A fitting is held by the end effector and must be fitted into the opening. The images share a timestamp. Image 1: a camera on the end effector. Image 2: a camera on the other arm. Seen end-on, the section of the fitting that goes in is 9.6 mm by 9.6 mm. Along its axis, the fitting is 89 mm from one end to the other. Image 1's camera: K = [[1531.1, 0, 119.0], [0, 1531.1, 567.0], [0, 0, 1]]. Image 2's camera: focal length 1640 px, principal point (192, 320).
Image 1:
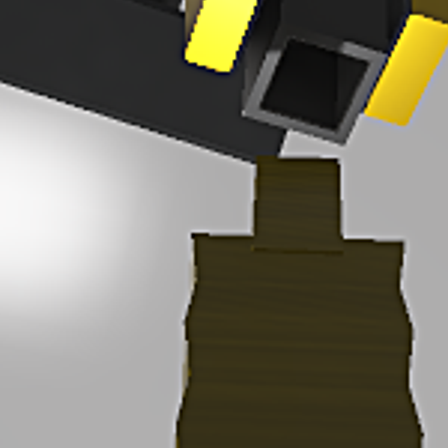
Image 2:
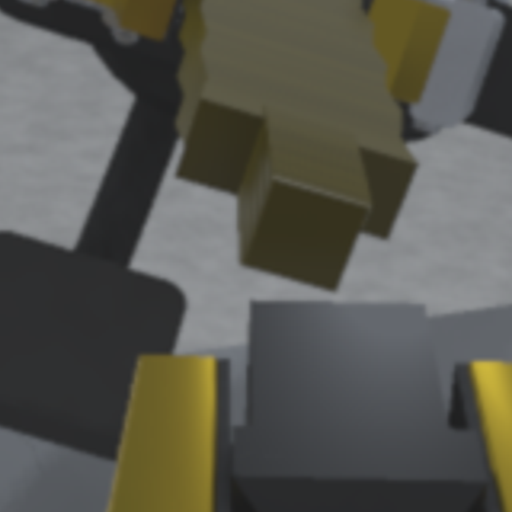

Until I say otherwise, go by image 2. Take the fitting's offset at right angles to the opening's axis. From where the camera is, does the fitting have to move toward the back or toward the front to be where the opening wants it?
back
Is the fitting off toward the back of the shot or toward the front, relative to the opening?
Toward the front
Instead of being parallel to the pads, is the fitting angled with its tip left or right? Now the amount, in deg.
3° right
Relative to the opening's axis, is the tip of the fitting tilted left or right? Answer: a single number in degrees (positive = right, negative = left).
1
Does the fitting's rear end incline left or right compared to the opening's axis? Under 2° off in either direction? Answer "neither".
neither
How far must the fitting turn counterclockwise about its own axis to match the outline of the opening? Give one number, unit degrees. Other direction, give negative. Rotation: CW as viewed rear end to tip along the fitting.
-17
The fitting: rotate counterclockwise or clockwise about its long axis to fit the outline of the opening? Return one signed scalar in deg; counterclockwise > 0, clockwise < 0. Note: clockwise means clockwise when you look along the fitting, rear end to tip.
-17
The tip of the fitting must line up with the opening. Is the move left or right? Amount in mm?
1 mm right
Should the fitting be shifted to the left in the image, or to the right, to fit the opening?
It should be shifted to the right.
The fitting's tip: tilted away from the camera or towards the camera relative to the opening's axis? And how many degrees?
5° towards
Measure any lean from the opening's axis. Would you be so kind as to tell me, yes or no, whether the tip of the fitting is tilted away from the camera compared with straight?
No
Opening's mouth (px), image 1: (313, 85)
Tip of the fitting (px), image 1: (294, 191)
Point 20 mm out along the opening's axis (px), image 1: (311, 183)
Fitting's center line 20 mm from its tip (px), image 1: (294, 290)
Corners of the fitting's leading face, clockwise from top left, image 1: (257, 155), (337, 158), (330, 225), (253, 223)
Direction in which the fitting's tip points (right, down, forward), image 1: [0.08, -0.71, 0.70]
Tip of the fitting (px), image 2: (305, 236)
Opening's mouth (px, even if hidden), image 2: (332, 374)
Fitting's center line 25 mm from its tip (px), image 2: (291, 140)
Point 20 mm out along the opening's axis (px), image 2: (320, 253)
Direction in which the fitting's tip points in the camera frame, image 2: [0.00, 0.45, -0.89]
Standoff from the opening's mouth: 20 mm
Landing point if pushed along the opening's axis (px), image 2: (315, 356)
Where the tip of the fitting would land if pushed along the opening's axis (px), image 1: (297, 93)
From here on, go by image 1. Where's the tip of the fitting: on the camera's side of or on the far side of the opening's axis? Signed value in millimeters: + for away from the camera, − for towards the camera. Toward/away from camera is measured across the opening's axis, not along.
1
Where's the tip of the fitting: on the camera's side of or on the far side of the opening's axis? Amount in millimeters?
1 mm to the far side
